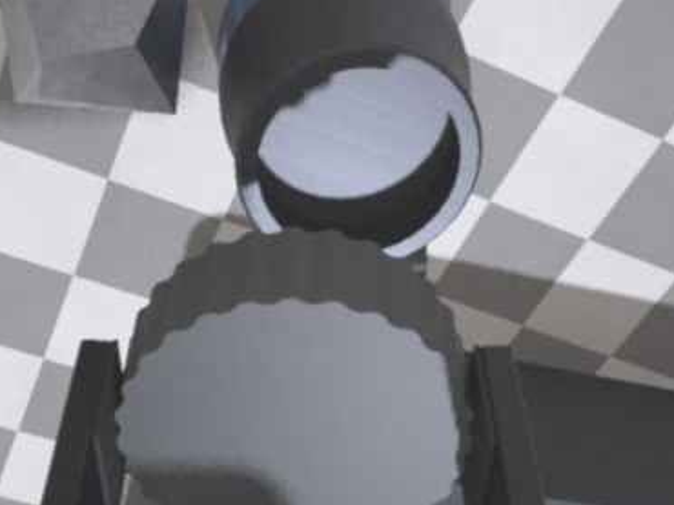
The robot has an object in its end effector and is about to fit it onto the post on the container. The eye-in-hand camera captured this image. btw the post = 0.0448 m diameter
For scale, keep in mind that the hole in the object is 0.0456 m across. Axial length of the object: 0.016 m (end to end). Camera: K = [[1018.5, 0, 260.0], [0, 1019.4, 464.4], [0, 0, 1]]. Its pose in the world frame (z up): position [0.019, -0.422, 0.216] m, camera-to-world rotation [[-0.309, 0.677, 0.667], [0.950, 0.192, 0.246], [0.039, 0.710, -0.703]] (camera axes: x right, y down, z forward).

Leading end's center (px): x=294, y=369
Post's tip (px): x=358, y=168
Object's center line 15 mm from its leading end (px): x=293, y=438

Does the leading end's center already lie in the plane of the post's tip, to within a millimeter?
No
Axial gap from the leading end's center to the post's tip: 45.5 mm
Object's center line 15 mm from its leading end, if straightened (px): x=301, y=437

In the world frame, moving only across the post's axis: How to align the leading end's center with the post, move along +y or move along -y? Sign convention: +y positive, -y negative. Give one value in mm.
10.9

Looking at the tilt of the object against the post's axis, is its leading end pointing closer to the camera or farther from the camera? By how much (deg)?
0°

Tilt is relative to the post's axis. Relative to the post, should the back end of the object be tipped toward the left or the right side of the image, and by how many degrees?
Toward the right side, 4 degrees

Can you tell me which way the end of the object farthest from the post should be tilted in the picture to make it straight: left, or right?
Right

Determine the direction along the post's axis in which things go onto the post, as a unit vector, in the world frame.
[0.00, 0.00, -1.00]

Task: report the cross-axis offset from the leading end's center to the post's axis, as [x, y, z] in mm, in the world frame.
[-12.5, 10.9, 0.0]

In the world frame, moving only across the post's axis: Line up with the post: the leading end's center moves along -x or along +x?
-x

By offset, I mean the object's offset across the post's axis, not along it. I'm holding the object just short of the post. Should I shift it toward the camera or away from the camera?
I should shift it toward the camera.

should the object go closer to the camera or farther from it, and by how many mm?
closer to the camera, 5.9 mm
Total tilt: 4°
